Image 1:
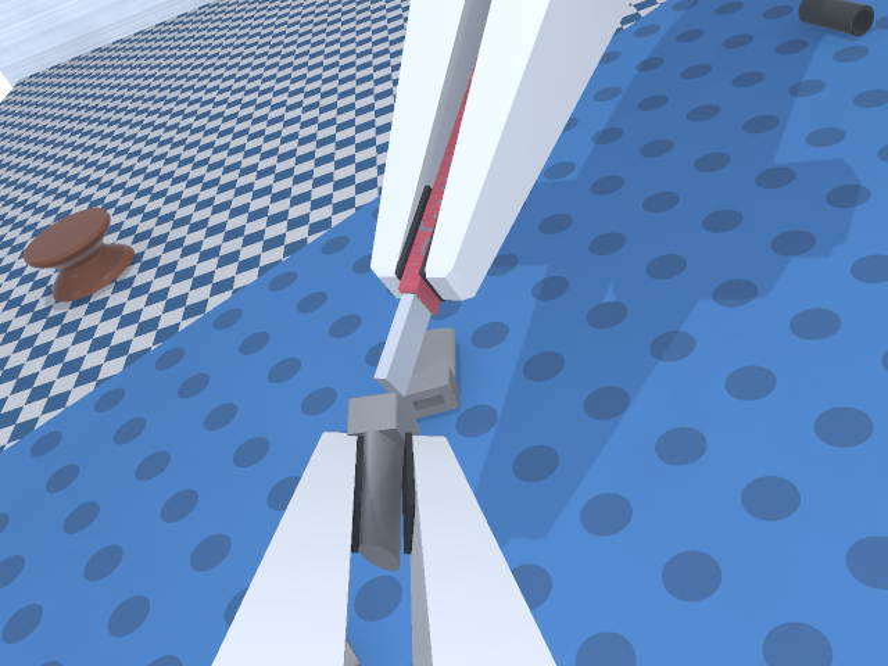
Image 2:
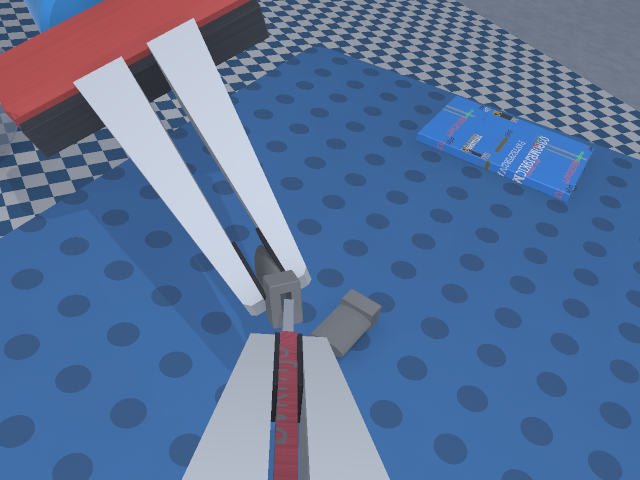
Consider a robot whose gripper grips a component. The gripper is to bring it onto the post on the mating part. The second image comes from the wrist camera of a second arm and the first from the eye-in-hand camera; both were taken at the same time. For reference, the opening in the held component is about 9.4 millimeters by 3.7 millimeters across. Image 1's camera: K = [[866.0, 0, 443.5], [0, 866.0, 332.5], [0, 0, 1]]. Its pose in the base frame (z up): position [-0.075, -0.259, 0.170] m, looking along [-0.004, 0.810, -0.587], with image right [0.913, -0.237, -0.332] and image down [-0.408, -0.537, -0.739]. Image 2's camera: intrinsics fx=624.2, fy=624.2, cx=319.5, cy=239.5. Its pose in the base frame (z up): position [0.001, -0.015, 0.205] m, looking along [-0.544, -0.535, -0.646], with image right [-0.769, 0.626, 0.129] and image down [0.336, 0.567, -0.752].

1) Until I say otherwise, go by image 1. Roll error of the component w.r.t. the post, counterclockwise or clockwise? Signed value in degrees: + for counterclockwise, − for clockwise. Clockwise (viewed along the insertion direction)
-9
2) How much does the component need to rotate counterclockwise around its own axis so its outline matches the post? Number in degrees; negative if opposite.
9
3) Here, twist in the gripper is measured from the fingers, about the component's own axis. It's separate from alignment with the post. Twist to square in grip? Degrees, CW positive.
+21°
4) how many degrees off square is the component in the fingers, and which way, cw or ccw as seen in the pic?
21° ccw
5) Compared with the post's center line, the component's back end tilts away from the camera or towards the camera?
towards
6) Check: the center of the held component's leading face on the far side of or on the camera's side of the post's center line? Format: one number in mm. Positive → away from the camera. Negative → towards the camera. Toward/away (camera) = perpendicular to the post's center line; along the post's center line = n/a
0.4
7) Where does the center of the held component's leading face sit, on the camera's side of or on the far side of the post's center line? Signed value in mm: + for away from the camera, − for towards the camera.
0.4
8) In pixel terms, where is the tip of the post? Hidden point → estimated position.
[389, 387]
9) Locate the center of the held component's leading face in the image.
[385, 412]
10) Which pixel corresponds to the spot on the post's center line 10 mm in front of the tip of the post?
[375, 431]
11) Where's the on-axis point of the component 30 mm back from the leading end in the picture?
[380, 553]
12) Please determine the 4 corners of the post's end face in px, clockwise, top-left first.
[373, 378], [386, 379], [404, 397], [392, 395]
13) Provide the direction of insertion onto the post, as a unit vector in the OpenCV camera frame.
[0.27, -0.87, 0.41]
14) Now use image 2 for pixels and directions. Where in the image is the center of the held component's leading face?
[286, 305]
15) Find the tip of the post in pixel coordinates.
[288, 311]
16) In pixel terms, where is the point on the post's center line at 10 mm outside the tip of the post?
[288, 296]
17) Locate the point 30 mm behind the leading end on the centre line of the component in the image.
[263, 266]
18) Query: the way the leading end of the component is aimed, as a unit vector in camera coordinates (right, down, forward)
[0.34, 0.38, -0.86]
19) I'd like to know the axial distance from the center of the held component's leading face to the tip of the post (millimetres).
5.3 mm
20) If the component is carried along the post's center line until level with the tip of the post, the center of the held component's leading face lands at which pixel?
[286, 313]
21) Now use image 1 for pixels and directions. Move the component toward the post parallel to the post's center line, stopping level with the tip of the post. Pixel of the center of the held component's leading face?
[392, 389]
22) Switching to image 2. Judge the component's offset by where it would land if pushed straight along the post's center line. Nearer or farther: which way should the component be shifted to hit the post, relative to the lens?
Nearer
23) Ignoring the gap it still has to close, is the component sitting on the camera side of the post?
No
